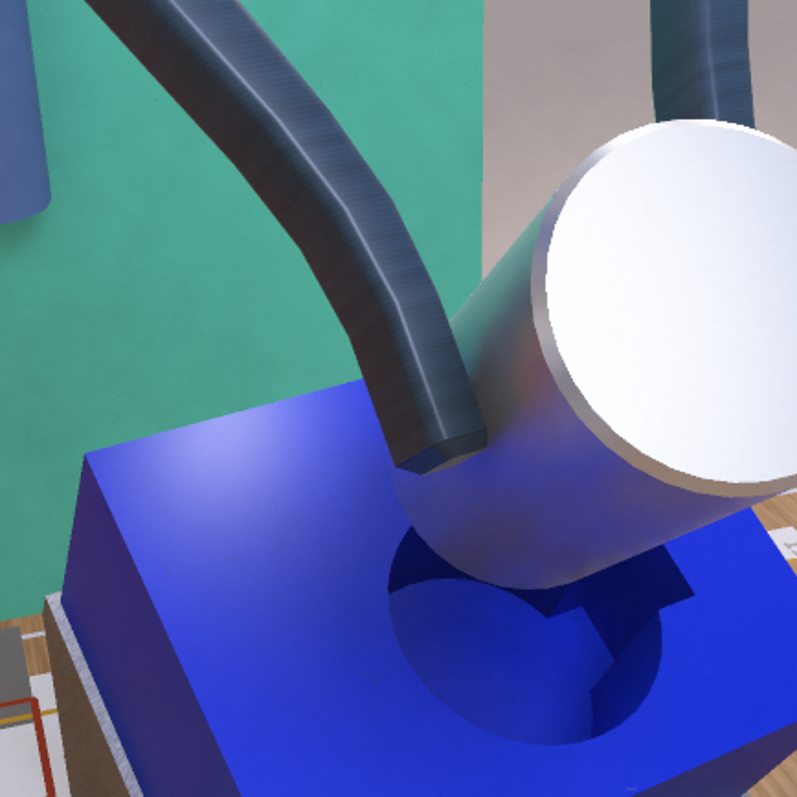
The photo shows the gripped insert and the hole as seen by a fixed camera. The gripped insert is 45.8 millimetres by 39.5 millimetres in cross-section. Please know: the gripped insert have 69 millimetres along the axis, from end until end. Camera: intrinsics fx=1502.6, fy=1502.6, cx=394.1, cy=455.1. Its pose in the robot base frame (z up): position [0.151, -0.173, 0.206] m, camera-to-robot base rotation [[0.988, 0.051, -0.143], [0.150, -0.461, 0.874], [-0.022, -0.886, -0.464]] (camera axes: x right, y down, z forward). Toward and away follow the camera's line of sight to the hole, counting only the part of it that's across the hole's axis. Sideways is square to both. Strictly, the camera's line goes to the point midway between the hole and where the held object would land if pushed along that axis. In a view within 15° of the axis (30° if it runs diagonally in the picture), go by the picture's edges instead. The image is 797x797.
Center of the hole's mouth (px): [527, 609]
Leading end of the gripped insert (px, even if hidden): [520, 453]
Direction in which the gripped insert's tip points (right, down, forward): [-0.21, 0.22, 0.95]
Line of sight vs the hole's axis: 35°
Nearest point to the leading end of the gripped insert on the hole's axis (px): [583, 530]
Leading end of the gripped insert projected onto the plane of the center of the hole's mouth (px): [470, 537]

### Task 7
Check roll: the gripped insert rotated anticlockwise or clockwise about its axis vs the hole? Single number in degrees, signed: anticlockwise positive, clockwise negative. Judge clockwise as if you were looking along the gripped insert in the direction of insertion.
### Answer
-23

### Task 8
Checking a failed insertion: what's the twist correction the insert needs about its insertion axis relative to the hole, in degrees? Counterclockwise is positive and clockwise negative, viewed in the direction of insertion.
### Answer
23°

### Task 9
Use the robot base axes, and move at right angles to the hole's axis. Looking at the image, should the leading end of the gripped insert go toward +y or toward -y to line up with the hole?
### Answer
-y

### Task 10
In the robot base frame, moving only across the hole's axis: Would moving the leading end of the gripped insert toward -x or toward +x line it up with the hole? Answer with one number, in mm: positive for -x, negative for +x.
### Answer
-9.5

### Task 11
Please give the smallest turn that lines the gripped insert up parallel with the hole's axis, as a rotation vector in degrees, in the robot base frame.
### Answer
[-20, -4, 6]

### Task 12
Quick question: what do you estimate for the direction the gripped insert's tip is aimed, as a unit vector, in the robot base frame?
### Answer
[-0.34, 0.70, -0.63]

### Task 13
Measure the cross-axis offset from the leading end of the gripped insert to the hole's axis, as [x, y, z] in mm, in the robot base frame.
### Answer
[9.5, -7.8, -7.5]

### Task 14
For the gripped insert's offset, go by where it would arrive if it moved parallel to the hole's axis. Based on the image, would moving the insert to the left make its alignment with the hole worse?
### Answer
Yes

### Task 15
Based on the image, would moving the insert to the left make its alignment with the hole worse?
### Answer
Yes

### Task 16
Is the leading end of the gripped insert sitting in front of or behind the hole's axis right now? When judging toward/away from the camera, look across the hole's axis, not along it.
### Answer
Behind

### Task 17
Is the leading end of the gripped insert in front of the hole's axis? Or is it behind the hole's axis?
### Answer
Behind

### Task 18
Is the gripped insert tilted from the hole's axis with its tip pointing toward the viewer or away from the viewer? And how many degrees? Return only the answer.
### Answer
19° away

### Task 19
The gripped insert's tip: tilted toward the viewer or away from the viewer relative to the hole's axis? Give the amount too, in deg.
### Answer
19° away
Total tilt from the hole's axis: 21°
